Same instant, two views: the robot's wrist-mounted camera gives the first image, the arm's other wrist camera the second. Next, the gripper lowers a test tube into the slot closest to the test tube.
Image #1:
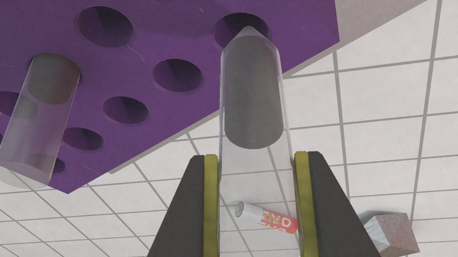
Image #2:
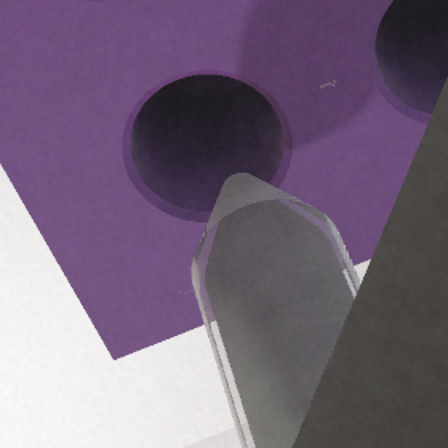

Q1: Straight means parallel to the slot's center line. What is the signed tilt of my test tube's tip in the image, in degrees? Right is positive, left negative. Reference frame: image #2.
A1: -10°
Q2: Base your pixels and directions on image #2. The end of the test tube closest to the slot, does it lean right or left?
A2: It leans left.
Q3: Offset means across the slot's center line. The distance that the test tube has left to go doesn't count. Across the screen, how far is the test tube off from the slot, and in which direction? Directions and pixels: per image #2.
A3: 2.5 mm to the right
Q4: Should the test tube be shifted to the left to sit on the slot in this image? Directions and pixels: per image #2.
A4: Yes
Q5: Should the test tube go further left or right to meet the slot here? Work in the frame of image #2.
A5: left
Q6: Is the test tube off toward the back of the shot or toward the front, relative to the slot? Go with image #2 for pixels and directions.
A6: Toward the back
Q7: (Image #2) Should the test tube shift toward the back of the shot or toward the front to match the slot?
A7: Toward the front
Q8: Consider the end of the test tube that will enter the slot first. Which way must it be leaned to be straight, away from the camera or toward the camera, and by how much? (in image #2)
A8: Away from the camera, 7°
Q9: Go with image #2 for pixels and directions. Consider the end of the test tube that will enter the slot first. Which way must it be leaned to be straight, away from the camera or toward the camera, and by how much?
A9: Away from the camera, 7°
